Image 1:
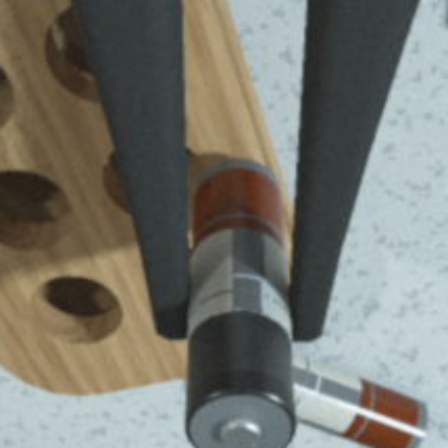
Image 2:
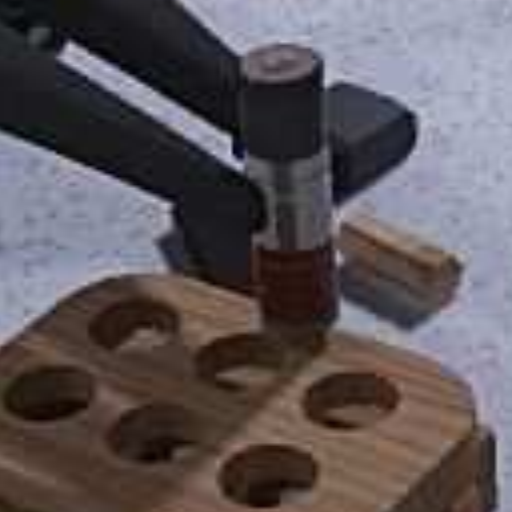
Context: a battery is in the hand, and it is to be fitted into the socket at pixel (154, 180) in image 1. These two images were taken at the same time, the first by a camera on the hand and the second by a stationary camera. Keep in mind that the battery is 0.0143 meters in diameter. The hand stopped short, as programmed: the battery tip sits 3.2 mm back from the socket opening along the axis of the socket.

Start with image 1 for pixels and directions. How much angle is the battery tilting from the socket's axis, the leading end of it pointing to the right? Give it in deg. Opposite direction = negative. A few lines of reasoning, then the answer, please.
Leading end at (238, 194)
50 mm back along its center line: (240, 430)
If it were straight, that would be at (233, 429)
The difference has a component of 7.3 px to the right
At about 7.88 px/mm, that's 7.3 / 7.88 = 0.9 mm
Its tail end leans asin(0.9 / 50) = 1° that way, so its leading end points to the left
Final answer: -1
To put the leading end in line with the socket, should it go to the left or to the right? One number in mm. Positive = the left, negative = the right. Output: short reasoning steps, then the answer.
Leading end at (238, 194), socket at (154, 180)
Gap along the axis ≈ 3.2 mm
Pushed straight in, it lands at (238, 182)
Its miss has a component of 83.6 px to the right
Scale that way ≈ 6.16 px/mm
Offset = 83.6 / 6.16 = 13.6 mm
Final answer: +13.6
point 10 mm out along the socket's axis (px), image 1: (150, 217)
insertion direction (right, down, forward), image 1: [0.01, -0.70, 0.71]
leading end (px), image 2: (300, 315)
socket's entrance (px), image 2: (238, 361)
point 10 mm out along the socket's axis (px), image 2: (233, 314)
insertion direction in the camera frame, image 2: [0.10, 0.79, 0.61]
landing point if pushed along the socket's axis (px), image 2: (301, 330)
